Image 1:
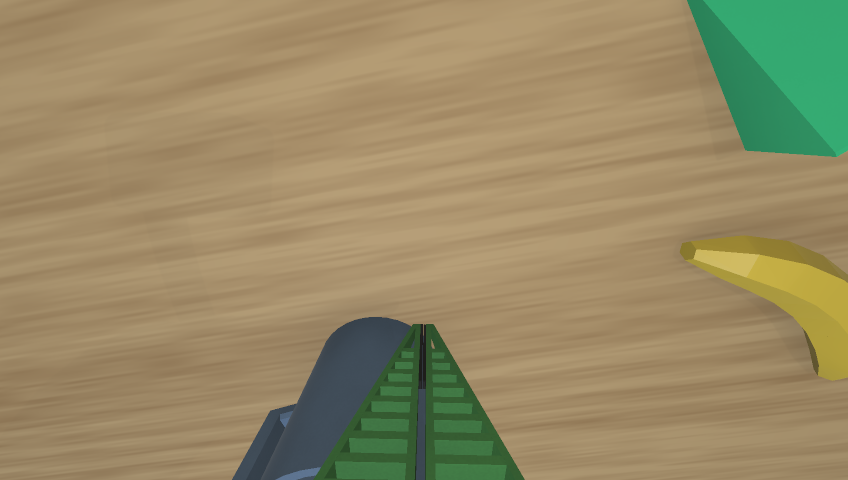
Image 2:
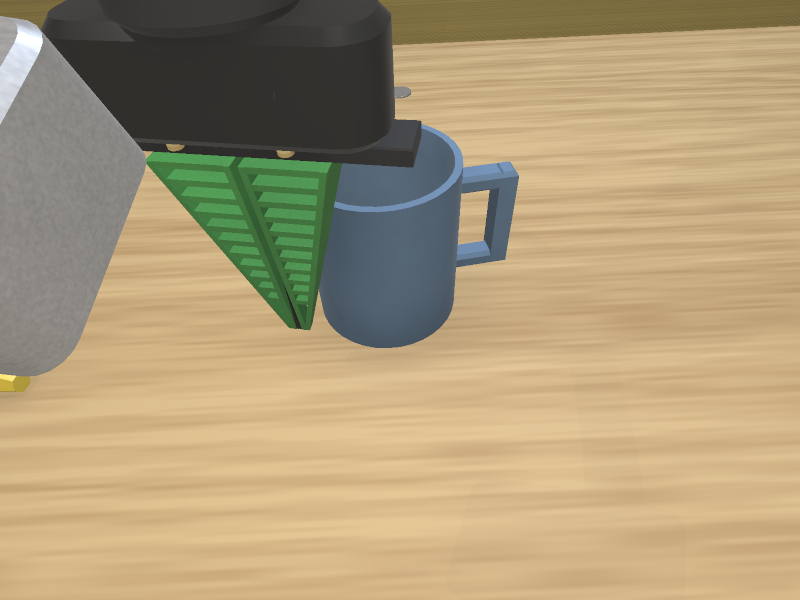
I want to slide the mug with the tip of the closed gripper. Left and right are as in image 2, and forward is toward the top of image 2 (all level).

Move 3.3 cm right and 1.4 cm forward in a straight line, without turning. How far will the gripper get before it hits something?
About 2.1 cm
